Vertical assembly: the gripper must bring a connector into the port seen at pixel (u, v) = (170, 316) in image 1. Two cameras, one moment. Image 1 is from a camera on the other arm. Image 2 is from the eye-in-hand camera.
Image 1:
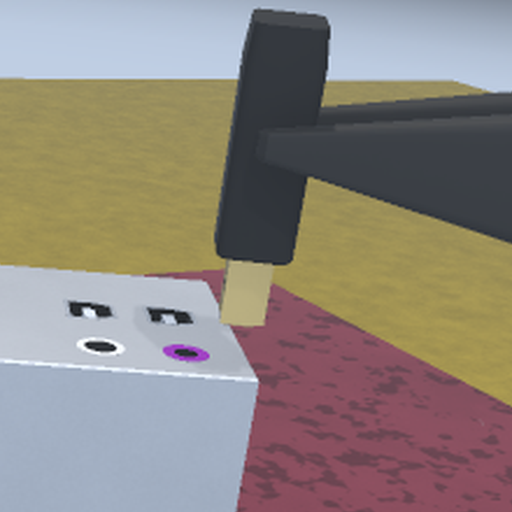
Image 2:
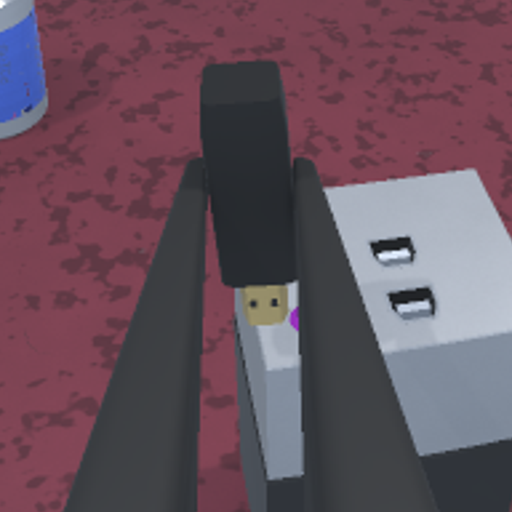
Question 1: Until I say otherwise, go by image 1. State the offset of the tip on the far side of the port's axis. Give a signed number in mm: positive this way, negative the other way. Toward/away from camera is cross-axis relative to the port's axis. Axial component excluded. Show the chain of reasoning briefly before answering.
Image 1: tip at (240, 317), port at (170, 316)
Image 2: tip at (266, 311), port at (413, 303)
Let g be the gap along the axis, d the offset away from image 1's camera, and s the offset to the right in image 1
s ≈ 12.4 mm
In image 1 it looks 1.4 mm out along the axis: 0.95 g + 0.31 d - 0.01 s = 1.4
In image 2 it looks -25.7 mm across the axis (right is positive): 0.99 d + 0.13 s = -25.7
Solving: g = 10.6 mm, d = -27.6 mm
Final answer: -27.6
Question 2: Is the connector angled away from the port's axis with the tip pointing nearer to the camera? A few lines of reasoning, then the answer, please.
If it were straight, the connector would be seen about 73° from end-on
It's seen about 69° from end-on
Its back end leans 73 - 69 = 4° nearer to the camera, so its tip points further from the camera
Final answer: no
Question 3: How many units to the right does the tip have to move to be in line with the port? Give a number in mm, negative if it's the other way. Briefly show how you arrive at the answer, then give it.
Tip at (240, 317), port at (170, 316)
Gap along the axis ≈ 10.4 mm
Pushed straight in, it lands at (231, 375)
Its miss has a component of 69.2 px to the right
Scale that way ≈ 5.6 px/mm
Offset = 69.2 / 5.6 = 12.4 mm
Final answer: -12.4
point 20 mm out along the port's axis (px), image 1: (185, 212)
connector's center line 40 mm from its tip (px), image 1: (281, 78)
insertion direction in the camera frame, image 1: [-0.09, 0.90, 0.42]
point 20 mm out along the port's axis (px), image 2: (421, 226)
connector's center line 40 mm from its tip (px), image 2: (245, 130)
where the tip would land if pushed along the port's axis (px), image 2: (267, 349)
